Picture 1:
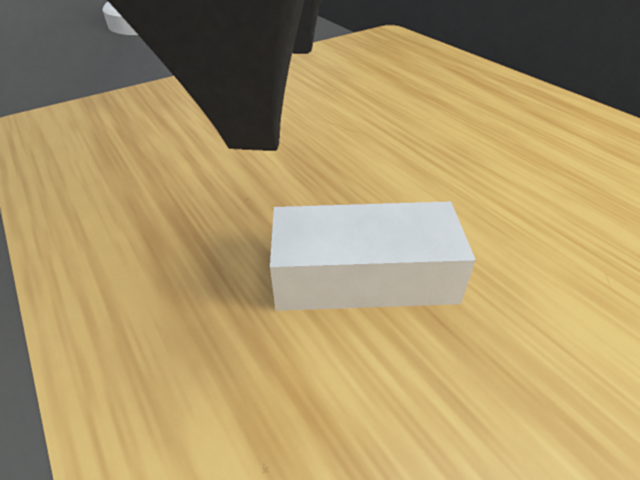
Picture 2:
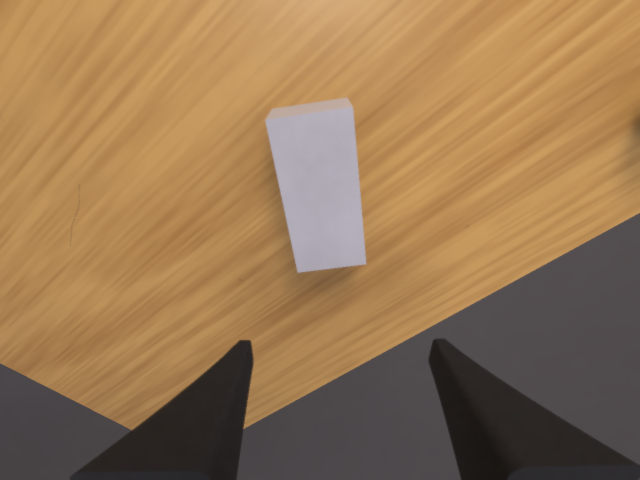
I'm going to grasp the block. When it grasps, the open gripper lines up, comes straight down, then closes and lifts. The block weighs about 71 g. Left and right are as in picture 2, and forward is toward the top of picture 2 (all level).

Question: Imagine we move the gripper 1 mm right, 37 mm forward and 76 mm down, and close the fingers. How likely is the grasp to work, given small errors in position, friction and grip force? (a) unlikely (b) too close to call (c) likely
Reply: c
